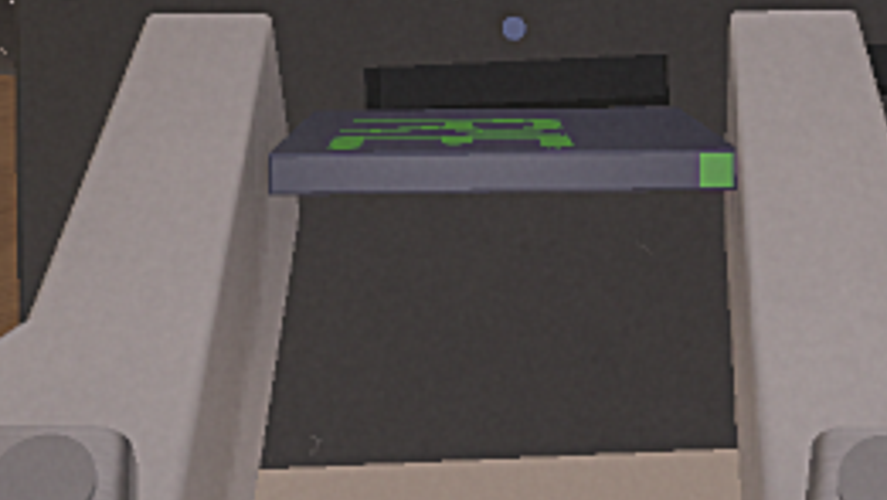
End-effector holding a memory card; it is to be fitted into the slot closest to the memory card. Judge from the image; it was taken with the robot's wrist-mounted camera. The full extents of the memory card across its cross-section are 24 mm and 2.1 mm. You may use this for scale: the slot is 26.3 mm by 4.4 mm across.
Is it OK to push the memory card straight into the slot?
No. Tilt the memory card's rear end 3.4° left, pivoting on its leading end. Turn it 2.3° counterclockwise, as seen from its rear end. Then slide it straight in.
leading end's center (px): (496, 124)
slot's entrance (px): (516, 86)
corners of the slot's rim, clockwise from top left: (363, 67), (666, 53), (669, 105), (365, 119)
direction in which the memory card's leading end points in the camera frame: [-0.04, 0.12, 0.99]
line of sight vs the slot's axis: 4.1°
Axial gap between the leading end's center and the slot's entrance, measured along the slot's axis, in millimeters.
Can't tell exactly from nearly end-on: about 25 to 45 mm. A look from the side would help.
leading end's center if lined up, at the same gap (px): (491, 125)
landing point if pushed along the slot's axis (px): (520, 86)
